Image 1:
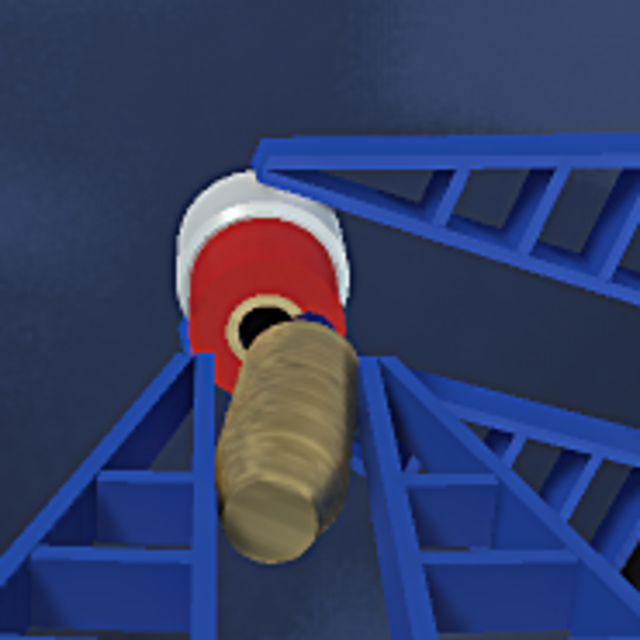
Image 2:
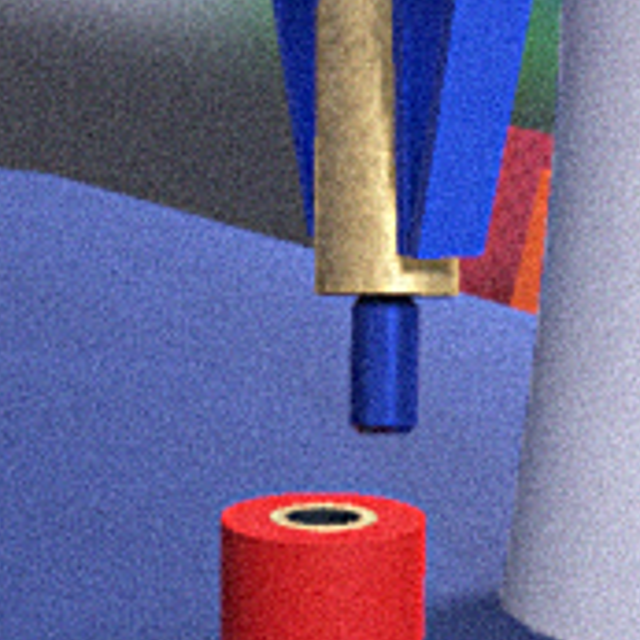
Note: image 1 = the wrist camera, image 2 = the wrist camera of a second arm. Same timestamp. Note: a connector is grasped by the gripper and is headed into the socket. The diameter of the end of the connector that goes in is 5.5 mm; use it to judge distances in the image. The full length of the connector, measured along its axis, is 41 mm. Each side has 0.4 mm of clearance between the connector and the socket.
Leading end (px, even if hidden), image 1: [310, 334]
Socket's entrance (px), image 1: [267, 331]
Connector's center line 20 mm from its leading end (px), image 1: [293, 415]
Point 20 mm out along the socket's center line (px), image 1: [274, 422]
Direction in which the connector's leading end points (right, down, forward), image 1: [0.17, -0.16, 0.97]
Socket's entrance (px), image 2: [323, 517]
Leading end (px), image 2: [383, 434]
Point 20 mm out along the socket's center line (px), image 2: [325, 272]
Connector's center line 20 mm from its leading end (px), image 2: [386, 181]
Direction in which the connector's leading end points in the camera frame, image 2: [-0.02, 1.00, -0.03]
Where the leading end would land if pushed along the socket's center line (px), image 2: [381, 524]
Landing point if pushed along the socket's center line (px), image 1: [305, 303]
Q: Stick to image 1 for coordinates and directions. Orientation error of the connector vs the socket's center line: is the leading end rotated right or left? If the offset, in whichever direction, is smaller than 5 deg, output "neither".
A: Right
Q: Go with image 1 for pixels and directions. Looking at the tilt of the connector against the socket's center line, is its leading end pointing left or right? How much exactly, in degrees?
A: 7 deg right
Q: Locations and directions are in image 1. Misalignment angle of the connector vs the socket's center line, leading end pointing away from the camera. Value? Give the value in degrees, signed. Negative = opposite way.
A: 5
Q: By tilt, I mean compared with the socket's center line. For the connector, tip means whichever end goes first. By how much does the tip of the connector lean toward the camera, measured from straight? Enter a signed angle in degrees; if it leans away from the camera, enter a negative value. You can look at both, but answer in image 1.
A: -5°
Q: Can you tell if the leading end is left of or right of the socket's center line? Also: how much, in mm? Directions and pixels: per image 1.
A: 4 mm right
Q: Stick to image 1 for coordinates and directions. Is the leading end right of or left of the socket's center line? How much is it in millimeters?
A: 4 mm right
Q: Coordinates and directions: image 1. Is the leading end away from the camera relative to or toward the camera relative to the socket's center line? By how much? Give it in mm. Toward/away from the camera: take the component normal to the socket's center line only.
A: 3 mm toward
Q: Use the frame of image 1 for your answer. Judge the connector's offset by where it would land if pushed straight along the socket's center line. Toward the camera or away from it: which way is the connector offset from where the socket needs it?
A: Toward
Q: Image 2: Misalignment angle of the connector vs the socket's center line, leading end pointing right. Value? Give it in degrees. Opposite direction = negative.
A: 0
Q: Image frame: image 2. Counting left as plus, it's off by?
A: -5 mm
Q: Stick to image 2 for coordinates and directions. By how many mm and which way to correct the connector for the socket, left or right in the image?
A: 5 mm left
